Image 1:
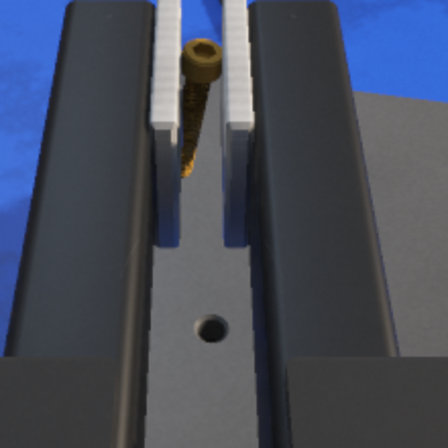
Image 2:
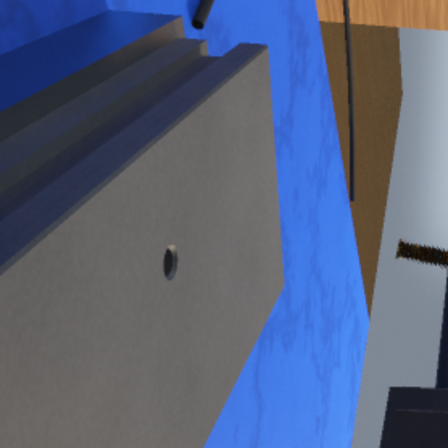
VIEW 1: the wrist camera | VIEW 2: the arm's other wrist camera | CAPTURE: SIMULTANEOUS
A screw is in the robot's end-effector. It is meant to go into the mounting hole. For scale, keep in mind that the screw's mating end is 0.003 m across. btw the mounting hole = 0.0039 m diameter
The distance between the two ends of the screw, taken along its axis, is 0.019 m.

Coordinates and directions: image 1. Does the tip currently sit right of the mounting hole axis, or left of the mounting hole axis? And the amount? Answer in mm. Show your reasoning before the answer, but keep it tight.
Tip at [179, 169], mounting hole at [211, 328]
Gap along the axis ≈ 30.2 mm
Pushed straight in, it lands at [182, 322]
Its miss has a component of 29.1 px left
Scale that way ≈ 7.27 px/mm
Offset = 29.1 / 7.27 = 4.0 mm
Final answer: left, 4.0 mm
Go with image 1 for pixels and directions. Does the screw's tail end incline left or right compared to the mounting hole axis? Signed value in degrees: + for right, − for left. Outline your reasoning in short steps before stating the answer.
Tip at [179, 169]
10 mm back along its center line: [192, 109]
If it were straight, that would be at [178, 107]
The difference has a component of 14.0 px right
At about 8.92 px/mm, that's 14.0 / 8.92 = 1.6 mm
Its tail end leans asin(1.6 / 10) = 9° that way, so its tip points left
Final answer: 9
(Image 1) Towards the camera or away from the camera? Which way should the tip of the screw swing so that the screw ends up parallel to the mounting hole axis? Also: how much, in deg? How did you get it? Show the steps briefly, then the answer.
If it were straight, the screw would be seen about 44° from end-on
It's seen about 44° from end-on
Its tail end leans 44 - 44 = 0°
Final answer: 0°
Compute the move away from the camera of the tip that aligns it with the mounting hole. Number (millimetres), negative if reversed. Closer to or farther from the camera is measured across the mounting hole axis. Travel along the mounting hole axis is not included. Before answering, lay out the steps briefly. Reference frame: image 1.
Image 1: tip at [179, 169], mounting hole at [211, 328]
Image 2: tip at [397, 248], mounting hole at [170, 262]
Let g be the gap along the axis, d the offset away from image 1's camera, and s the offset to the right in image 1
s ≈ -4.0 mm
In image 1 it looks 18.3 mm out along the axis: 0.58 g + 0.82 d + 0.02 s = 18.3
In image 2 it looks 27.6 mm out along the axis: 0.93 g + 0.27 d + 0.23 s = 27.6
Solving: g = 30.4 mm, d = 0.9 mm
Final answer: -0.9
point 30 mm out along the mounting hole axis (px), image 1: [213, 177]
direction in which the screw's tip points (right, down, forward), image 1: [-0.16, 0.75, 0.64]
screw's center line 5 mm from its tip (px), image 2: [434, 256]
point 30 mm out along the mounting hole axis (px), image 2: [395, 276]
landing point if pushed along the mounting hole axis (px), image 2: [167, 233]
